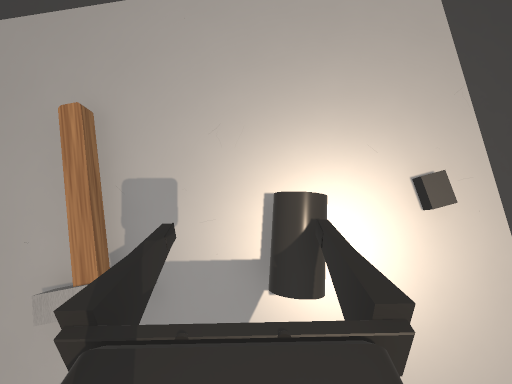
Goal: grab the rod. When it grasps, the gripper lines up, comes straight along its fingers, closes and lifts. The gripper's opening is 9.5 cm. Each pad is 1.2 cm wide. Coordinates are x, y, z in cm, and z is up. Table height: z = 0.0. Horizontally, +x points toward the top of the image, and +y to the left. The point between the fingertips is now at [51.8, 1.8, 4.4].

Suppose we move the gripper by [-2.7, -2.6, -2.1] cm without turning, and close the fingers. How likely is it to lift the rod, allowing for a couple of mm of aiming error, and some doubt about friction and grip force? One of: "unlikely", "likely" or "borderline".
likely

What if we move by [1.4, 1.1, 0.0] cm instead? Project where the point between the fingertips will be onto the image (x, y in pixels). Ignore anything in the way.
[229, 207]

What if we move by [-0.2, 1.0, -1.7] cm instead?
[232, 230]
